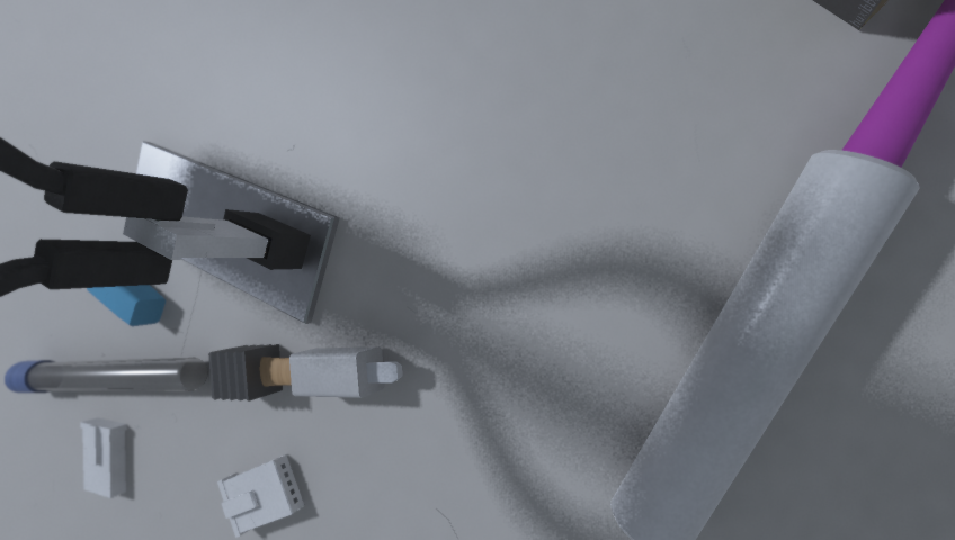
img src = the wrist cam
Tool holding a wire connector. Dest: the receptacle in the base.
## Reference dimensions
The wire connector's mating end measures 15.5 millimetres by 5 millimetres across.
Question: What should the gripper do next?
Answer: It's lined up and straight, so push it straight in.
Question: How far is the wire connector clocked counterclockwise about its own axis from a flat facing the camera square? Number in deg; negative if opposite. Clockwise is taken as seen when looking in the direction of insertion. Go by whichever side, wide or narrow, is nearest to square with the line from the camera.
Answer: -17
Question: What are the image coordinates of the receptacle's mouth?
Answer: (247, 238)
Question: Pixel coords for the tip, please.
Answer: (245, 238)
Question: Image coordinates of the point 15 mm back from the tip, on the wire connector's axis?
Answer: (191, 236)
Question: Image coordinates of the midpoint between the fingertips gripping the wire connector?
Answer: (168, 231)
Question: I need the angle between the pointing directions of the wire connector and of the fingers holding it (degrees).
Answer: 0
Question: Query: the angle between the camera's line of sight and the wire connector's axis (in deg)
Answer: 49
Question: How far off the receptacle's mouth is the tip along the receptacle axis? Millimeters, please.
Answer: 1 mm
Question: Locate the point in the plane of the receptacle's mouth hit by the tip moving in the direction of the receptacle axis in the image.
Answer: (247, 238)
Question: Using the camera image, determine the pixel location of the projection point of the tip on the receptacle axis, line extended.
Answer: (245, 238)
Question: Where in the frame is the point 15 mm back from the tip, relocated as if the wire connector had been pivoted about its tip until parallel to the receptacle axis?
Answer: (191, 236)
